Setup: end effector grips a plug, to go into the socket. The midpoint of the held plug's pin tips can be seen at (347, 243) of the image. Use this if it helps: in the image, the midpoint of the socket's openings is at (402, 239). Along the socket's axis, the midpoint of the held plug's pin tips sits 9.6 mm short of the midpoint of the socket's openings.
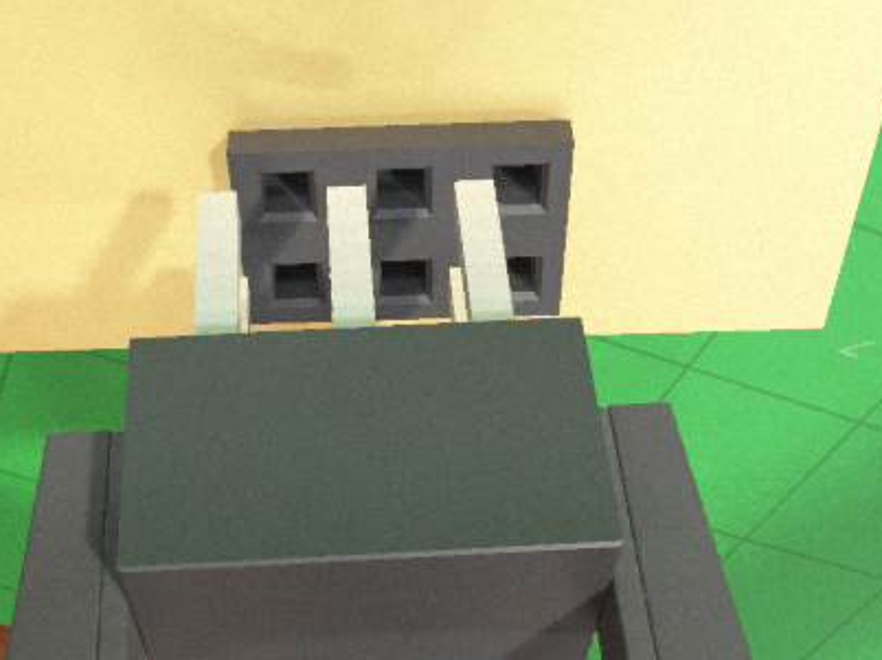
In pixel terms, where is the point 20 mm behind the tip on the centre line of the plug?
(358, 409)
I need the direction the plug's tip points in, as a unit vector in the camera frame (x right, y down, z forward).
[-0.06, -0.83, 0.56]
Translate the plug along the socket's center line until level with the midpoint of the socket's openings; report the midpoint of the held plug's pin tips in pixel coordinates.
(348, 185)
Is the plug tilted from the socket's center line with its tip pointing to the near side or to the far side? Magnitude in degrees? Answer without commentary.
9 degrees to the near side
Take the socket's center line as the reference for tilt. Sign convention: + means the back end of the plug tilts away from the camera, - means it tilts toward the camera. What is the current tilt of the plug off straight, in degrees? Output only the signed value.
+9
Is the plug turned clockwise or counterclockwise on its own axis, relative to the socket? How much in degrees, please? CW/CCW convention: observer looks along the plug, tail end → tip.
2 degrees clockwise
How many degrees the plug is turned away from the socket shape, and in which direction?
2° clockwise
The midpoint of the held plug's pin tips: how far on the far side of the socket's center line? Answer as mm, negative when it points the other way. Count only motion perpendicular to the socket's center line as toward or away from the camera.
-7.1
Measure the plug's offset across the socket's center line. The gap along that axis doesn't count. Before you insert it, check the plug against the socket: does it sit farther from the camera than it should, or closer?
Closer
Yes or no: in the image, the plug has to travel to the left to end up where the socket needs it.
No
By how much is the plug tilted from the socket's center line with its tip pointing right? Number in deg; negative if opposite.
-3
